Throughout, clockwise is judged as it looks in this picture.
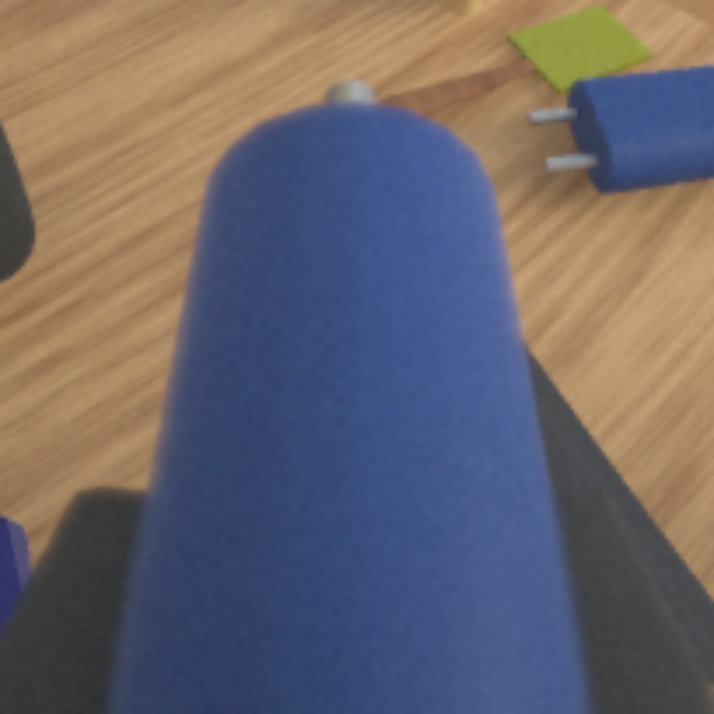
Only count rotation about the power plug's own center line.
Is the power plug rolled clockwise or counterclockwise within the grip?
clockwise

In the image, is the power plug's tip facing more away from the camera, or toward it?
away

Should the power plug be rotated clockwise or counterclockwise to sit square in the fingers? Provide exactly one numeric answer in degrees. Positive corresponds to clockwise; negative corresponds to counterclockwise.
-2
